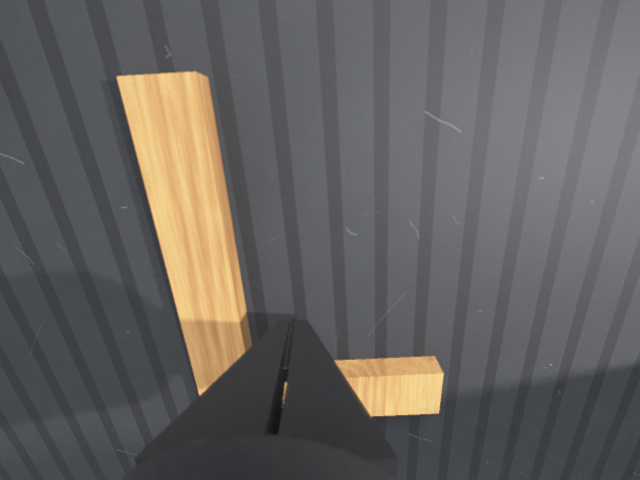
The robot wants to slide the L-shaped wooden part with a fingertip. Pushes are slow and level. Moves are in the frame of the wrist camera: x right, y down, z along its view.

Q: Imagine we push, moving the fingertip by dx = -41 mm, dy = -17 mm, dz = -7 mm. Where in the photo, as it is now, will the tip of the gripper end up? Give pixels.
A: (192, 288)

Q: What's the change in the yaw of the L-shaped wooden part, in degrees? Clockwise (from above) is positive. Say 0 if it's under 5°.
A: 0
